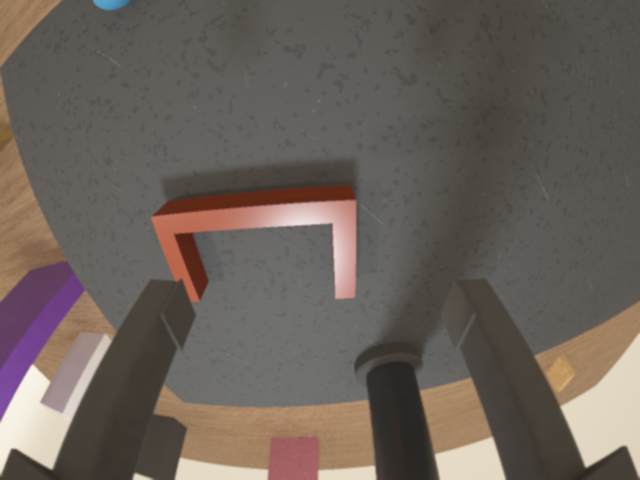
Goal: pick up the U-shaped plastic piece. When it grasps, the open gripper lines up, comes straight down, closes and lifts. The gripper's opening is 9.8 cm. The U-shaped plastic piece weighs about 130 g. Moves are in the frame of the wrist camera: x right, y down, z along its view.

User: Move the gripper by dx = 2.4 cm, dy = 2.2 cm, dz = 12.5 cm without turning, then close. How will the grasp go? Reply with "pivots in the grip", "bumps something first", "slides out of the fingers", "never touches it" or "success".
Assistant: never touches it
